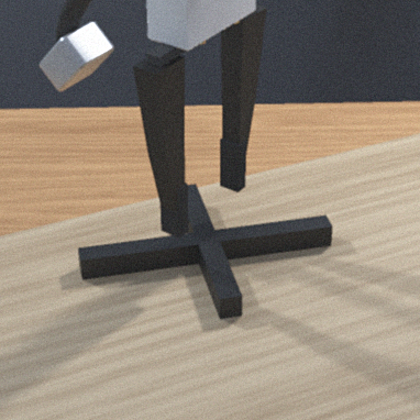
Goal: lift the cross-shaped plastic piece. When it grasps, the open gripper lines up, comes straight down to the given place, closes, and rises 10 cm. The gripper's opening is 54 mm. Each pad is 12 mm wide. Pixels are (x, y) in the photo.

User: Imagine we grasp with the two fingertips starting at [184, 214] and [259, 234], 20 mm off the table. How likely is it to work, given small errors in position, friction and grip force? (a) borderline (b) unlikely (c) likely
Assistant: b
